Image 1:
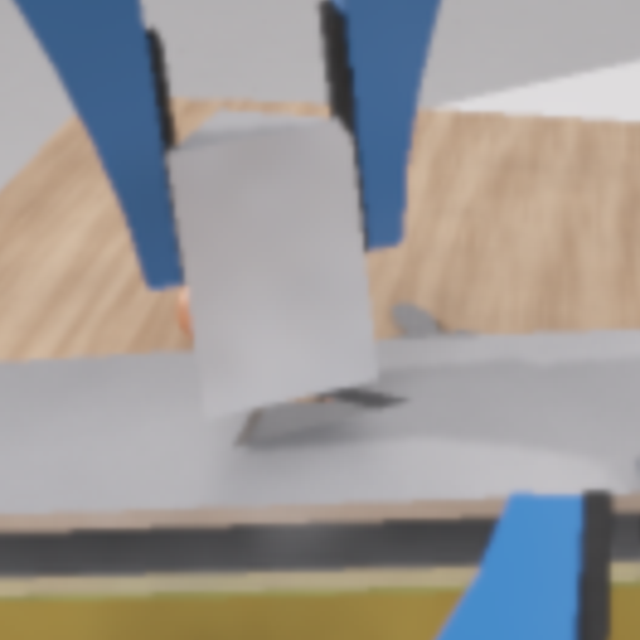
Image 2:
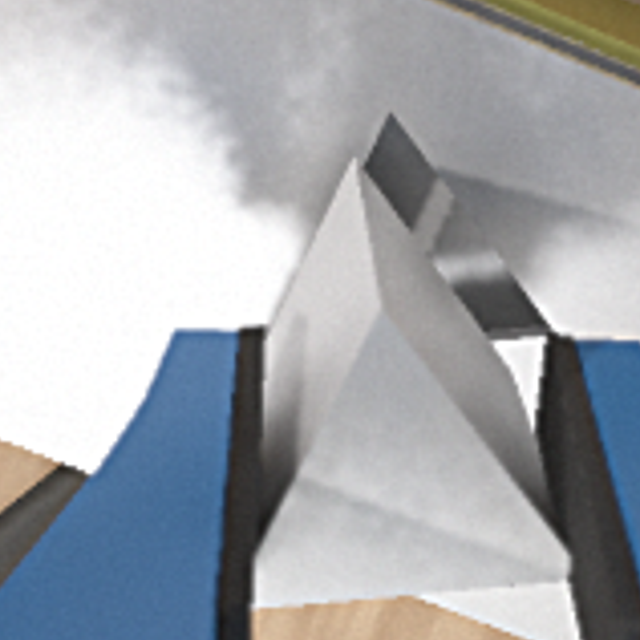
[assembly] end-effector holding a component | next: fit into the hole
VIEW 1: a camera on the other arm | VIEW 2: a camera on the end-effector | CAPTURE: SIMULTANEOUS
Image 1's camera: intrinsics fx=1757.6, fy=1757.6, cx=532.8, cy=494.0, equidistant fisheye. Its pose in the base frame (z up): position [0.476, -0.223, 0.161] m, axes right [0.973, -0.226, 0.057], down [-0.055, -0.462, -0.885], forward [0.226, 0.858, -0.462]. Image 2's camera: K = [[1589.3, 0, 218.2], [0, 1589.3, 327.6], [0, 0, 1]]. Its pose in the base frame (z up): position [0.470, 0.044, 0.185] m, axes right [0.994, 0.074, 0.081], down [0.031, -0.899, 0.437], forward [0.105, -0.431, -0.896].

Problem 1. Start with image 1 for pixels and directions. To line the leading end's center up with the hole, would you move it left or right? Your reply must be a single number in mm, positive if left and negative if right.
-3
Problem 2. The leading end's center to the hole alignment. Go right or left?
right
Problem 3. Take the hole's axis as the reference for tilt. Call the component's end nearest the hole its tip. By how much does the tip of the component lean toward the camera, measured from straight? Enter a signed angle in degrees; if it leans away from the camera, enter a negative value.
1.6°
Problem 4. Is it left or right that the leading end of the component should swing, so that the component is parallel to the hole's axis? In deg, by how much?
0.8° right
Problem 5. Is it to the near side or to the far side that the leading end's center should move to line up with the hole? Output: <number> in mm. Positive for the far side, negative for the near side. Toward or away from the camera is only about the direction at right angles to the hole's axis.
2
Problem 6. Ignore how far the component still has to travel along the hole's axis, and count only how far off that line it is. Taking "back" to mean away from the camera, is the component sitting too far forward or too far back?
too far forward
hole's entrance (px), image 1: (306, 405)
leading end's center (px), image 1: (278, 383)
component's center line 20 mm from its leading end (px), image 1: (259, 238)
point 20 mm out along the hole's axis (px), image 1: (285, 265)
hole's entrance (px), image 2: (405, 273)
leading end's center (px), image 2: (368, 310)
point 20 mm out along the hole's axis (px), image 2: (421, 368)
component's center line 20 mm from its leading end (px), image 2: (383, 408)
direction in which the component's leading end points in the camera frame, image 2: [0.03, -0.36, 0.93]
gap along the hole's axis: 5 mm
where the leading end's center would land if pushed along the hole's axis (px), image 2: (366, 291)
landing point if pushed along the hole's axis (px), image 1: (283, 414)
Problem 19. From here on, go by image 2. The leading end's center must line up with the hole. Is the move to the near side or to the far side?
near side
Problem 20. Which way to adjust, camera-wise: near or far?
Near.
